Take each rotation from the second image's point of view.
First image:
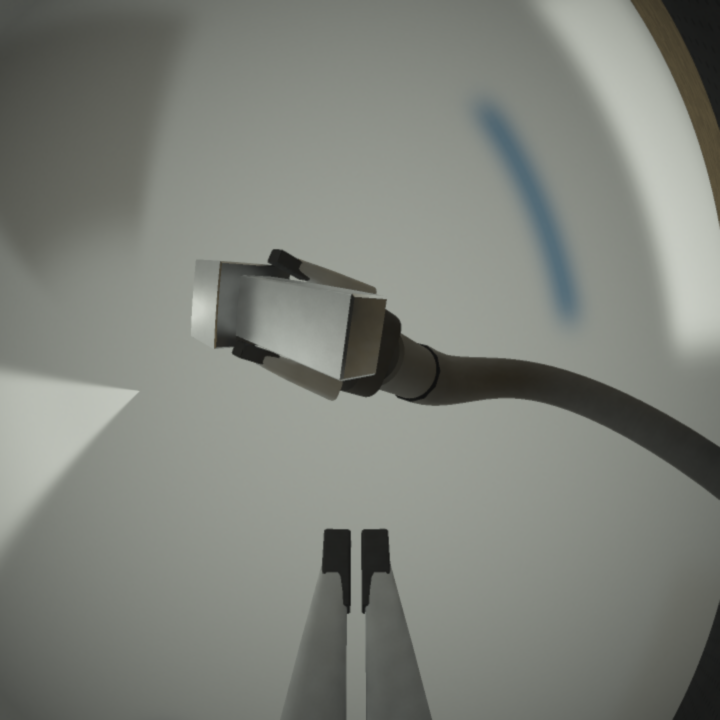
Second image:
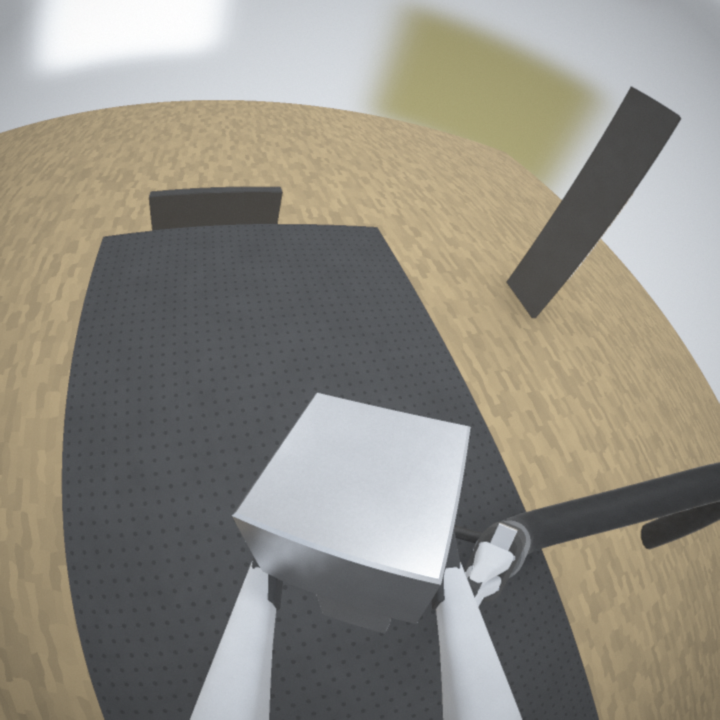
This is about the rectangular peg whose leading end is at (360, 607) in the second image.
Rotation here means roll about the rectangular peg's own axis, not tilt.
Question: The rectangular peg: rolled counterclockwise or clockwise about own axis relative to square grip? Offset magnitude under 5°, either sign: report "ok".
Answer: Clockwise
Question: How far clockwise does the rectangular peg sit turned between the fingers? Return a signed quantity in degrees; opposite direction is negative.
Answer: 19
